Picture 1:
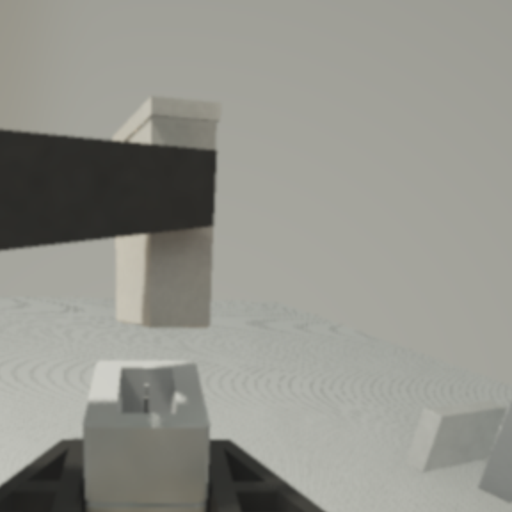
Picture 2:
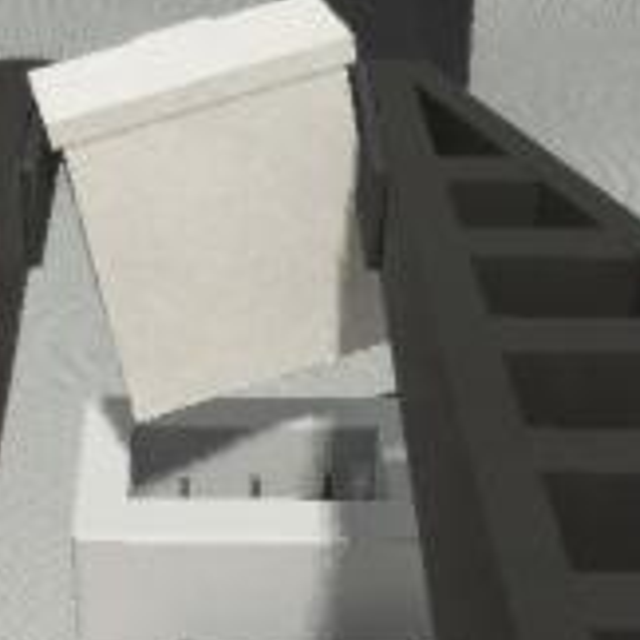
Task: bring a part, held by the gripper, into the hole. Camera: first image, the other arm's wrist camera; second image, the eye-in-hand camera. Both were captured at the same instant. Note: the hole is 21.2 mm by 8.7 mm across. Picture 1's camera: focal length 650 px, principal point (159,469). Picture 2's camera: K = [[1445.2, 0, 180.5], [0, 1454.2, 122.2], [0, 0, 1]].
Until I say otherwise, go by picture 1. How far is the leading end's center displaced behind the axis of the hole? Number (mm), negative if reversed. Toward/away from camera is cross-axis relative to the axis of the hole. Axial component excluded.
+0.7

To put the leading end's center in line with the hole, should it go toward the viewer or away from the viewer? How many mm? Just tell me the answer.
0.7 mm toward

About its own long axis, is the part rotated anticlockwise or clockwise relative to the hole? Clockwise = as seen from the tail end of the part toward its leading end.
anticlockwise

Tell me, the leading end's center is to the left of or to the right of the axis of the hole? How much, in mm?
1.8 mm right

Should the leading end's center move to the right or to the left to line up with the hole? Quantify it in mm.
1.8 mm left

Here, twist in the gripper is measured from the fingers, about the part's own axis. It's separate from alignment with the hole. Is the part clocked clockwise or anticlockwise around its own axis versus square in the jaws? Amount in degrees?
15° anticlockwise

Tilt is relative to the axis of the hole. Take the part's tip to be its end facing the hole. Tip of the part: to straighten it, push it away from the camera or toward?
Away
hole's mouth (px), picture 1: (146,388)
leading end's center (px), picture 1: (159,324)
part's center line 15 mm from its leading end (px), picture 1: (160,217)
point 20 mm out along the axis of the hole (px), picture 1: (146,253)
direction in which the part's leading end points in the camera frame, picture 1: [-0.01, 0.97, 0.26]
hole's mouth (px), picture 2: (256,462)
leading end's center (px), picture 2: (250,354)
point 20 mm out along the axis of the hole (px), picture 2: (262,262)
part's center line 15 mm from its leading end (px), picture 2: (216,198)
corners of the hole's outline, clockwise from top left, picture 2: (131,425), (378,428), (389,500), (126,498)
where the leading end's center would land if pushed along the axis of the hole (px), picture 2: (247,446)
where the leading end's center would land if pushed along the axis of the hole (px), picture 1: (158,386)
